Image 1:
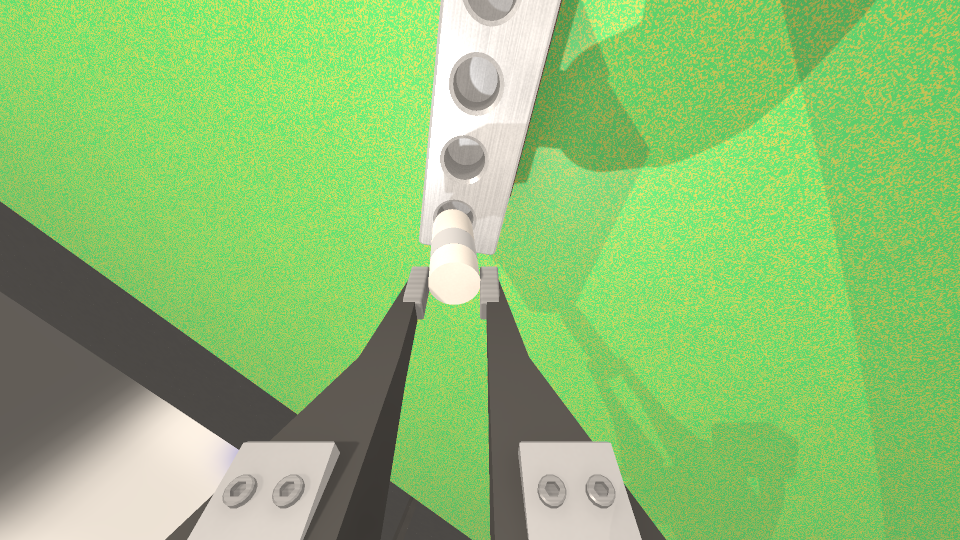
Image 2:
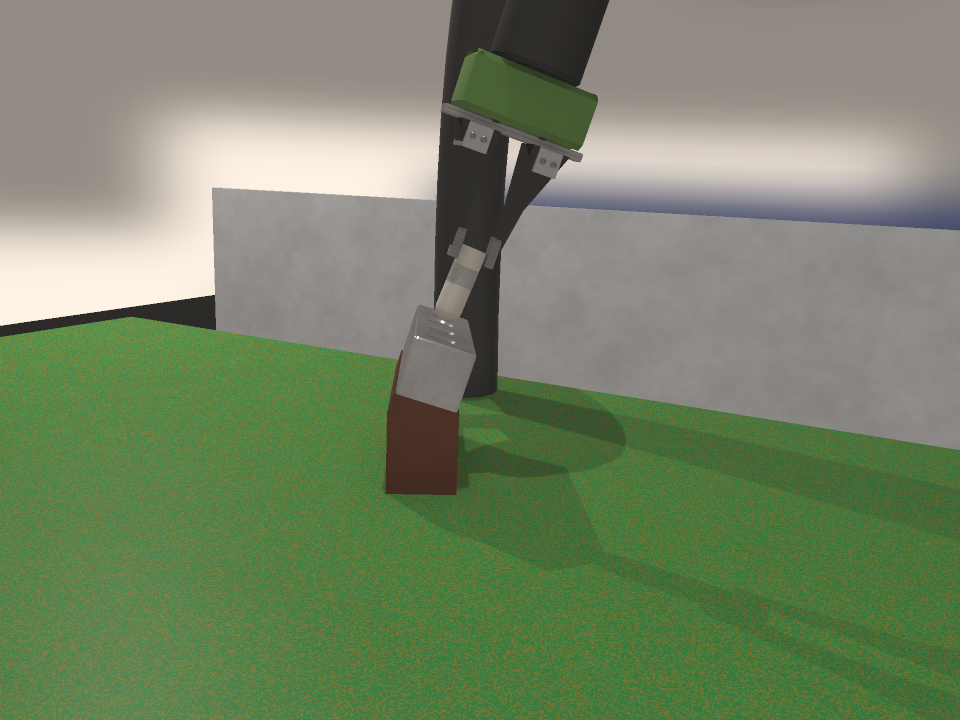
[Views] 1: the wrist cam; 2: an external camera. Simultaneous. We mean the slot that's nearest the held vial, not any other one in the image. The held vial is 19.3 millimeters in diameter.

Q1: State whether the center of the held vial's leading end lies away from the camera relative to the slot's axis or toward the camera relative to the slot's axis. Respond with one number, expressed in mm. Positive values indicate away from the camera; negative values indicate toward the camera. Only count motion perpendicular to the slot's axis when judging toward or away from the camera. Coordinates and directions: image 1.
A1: -5.6

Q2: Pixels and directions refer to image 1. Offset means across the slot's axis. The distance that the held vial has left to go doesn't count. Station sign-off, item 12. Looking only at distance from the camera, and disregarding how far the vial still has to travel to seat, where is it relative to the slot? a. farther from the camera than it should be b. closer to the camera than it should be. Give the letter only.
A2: b

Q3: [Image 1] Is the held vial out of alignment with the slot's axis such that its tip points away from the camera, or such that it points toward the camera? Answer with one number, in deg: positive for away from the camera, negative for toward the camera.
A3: 3

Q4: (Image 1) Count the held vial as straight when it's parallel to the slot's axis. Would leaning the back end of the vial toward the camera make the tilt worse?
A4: Yes

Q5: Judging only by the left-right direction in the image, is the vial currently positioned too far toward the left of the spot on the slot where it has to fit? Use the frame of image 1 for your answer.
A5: Yes

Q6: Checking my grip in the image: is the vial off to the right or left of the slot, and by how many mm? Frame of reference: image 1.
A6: Left, 1.2 mm

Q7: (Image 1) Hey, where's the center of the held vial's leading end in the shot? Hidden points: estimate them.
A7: (452, 220)

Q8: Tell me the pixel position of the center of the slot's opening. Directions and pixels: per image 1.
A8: (454, 220)

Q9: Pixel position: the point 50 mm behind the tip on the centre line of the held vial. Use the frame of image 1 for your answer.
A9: (454, 276)

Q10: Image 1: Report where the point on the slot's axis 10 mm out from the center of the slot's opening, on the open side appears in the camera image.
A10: (453, 228)

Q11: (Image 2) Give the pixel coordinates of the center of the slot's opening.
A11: (440, 338)

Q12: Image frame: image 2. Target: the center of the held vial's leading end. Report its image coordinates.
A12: (443, 320)

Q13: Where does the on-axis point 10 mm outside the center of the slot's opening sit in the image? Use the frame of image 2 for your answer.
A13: (444, 325)

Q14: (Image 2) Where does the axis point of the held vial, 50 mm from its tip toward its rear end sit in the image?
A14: (471, 255)

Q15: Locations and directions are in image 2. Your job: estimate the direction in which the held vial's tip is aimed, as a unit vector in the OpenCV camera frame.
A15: [-0.39, 0.91, 0.12]

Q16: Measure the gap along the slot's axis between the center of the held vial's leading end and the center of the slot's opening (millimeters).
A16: 12.1 mm

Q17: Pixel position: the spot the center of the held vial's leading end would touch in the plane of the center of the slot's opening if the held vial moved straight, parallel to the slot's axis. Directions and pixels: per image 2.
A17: (438, 336)

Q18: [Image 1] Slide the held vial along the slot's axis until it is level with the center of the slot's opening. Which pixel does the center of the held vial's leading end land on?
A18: (453, 210)
